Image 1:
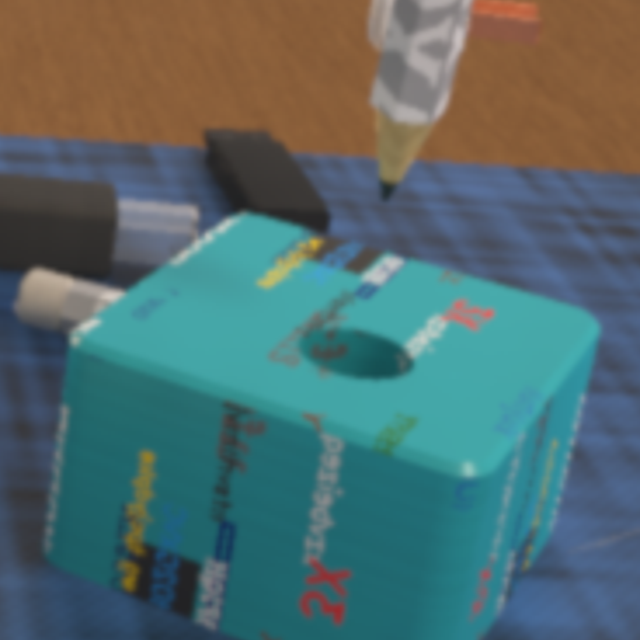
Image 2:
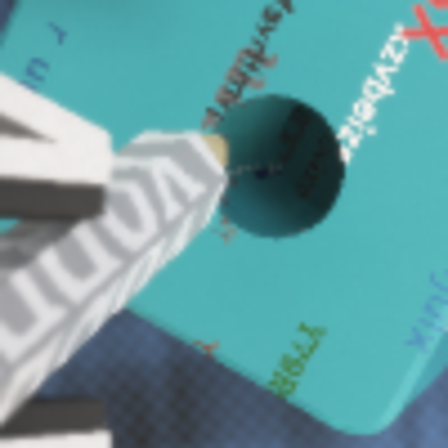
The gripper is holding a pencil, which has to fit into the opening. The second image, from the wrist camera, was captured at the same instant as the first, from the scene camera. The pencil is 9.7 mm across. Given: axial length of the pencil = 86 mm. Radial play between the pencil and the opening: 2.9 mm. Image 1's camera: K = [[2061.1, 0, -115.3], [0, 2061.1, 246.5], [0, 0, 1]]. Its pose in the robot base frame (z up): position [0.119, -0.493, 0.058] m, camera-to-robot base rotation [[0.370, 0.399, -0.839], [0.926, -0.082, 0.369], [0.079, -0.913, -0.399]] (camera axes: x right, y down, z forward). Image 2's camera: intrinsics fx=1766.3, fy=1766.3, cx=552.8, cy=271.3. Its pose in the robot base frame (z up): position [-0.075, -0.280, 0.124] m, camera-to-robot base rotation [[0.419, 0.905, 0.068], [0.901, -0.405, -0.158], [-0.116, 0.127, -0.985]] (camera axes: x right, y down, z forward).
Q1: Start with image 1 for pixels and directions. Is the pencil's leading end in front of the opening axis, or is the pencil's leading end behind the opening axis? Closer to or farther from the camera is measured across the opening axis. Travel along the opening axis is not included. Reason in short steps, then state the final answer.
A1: Image 1: leading end at (384, 199), opening at (355, 353)
Image 2: leading end at (223, 139), opening at (273, 167)
Let g be the gap along the axis, d the offset away from image 1's camera, and s the offset to the right in image 1
s ≈ 0.0 mm
In image 1 it looks 20.7 mm out along the axis: 0.91 g + 0.42 d = 20.7
In image 2 it looks -3.8 mm across the axis (down is positive): -0.89 d + 0.46 s = -3.8
Solving: g = 20.8 mm, d = 4.3 mm
Answer: behind
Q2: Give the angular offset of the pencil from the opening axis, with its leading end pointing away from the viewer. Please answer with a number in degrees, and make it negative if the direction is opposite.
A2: 11
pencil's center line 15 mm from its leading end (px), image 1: (408, 102)
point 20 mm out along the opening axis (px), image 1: (381, 216)
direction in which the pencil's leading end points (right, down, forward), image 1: [-0.07, 0.82, 0.57]
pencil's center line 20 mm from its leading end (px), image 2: (155, 196)
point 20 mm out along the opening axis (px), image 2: (217, 181)
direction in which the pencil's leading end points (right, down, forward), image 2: [0.11, -0.31, 0.94]
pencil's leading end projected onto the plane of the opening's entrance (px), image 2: (281, 128)
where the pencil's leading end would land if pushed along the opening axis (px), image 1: (357, 340)
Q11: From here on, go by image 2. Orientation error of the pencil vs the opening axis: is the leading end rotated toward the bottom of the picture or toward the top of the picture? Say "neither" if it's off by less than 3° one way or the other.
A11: up
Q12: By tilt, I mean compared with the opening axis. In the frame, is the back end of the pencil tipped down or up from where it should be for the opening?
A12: down
